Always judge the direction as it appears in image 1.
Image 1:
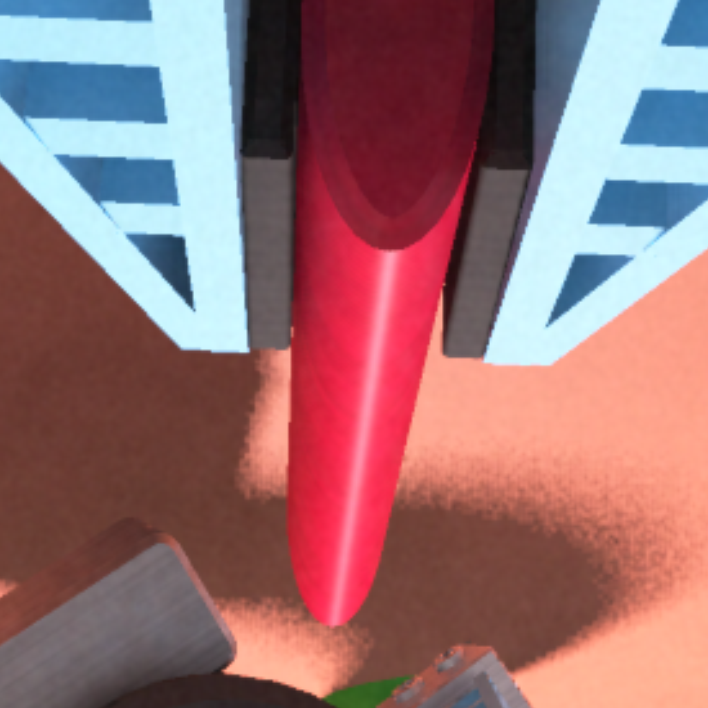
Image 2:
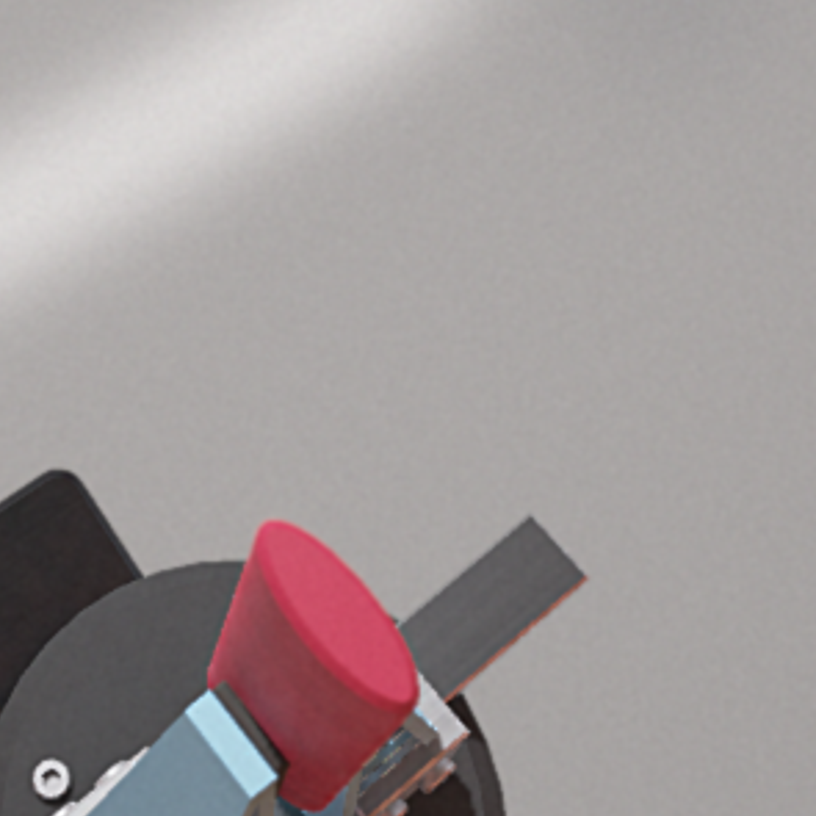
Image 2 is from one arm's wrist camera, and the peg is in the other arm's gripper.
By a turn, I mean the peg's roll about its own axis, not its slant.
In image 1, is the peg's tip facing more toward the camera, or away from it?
Away
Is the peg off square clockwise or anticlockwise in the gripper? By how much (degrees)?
0.0°
